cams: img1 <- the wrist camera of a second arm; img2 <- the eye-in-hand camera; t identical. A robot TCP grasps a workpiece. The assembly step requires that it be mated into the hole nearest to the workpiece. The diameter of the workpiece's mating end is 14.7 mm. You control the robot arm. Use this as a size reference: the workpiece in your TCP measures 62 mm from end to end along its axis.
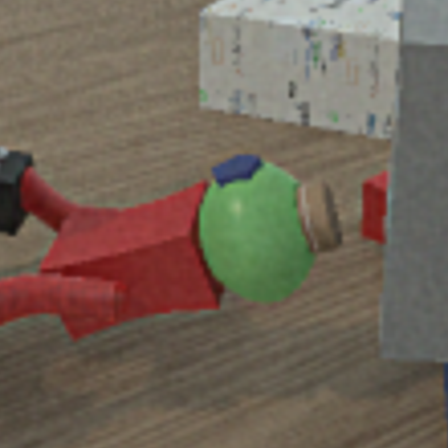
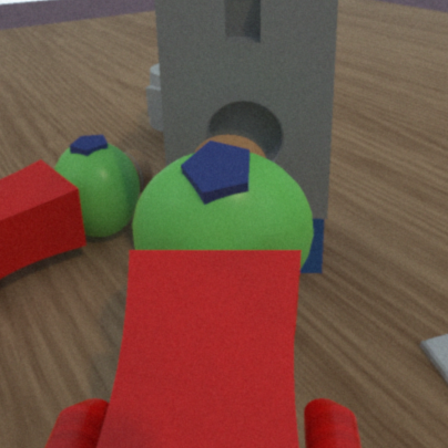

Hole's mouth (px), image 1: (387, 224)
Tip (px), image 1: (332, 214)
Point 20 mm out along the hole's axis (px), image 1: (291, 218)
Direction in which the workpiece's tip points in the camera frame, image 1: [0.97, -0.23, -0.08]
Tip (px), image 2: (229, 160)
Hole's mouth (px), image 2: (244, 138)
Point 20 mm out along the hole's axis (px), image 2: (237, 184)
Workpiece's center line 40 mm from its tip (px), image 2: (211, 376)
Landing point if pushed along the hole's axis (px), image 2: (234, 135)
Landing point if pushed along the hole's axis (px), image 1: (387, 217)

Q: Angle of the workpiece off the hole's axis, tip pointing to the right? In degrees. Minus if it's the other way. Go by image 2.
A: -4

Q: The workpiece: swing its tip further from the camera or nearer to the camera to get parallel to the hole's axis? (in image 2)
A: Further

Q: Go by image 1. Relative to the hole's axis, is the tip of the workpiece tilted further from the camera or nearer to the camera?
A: Nearer

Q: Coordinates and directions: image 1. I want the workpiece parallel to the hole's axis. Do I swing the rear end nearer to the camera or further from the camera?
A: Nearer
